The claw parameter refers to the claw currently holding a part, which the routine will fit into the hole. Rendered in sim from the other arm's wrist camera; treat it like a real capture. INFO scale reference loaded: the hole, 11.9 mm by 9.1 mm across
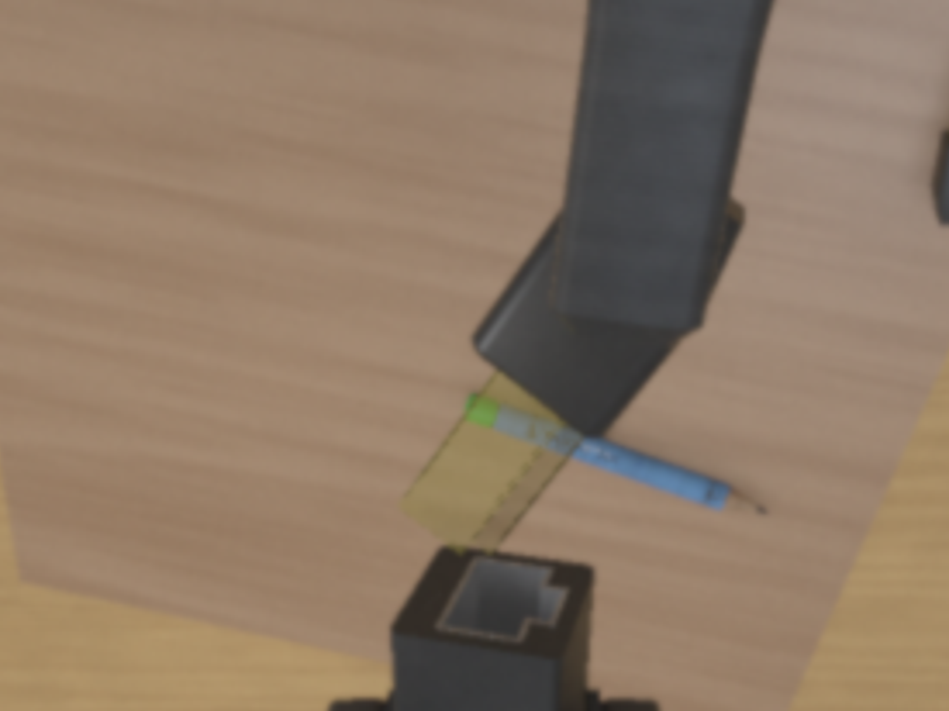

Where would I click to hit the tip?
(445, 508)

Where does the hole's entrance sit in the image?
(496, 597)

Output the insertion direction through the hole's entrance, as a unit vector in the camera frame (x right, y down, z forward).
[-0.01, 0.84, 0.55]

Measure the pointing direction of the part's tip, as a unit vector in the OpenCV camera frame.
[-0.57, 0.68, 0.46]

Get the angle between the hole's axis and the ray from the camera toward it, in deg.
57.2°

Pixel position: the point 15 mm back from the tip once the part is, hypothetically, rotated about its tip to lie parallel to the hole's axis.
(442, 340)

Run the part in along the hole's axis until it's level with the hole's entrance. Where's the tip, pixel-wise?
(447, 607)

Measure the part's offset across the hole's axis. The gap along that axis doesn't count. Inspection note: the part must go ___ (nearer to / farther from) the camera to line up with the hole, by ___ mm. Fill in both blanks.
Farther from, 1.8 mm

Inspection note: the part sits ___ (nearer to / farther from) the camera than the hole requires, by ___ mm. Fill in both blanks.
Nearer to, 1.8 mm

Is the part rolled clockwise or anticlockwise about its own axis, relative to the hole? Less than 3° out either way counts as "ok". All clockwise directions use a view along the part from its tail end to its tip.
ok

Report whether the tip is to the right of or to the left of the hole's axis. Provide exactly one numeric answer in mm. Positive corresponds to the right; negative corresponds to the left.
-4.6

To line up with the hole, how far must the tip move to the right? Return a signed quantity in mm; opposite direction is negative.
4.6

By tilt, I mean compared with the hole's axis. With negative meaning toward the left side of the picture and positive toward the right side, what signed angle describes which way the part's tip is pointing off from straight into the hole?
-34.0°
